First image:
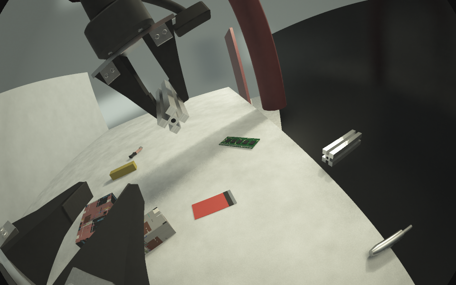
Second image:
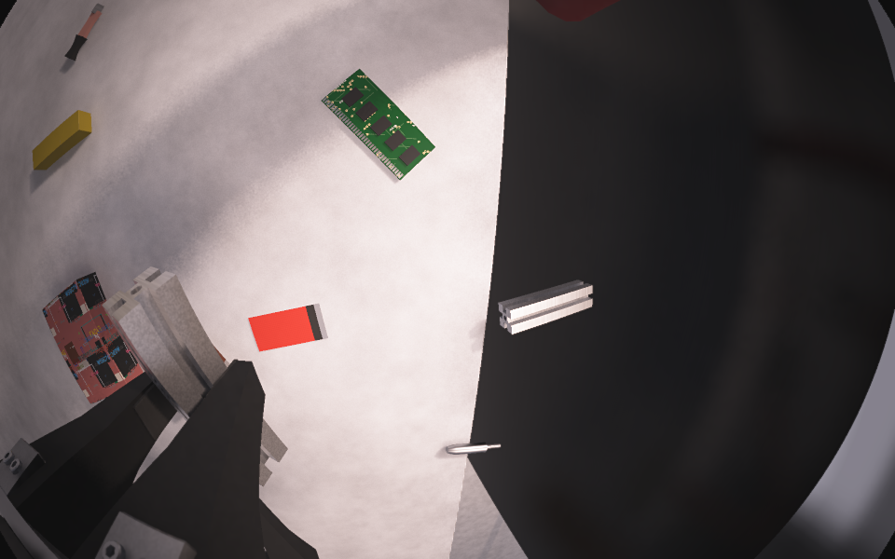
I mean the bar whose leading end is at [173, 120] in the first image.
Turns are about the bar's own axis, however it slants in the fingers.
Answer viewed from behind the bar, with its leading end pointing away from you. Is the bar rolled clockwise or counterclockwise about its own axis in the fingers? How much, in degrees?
22° clockwise

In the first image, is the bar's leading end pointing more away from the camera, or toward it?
toward
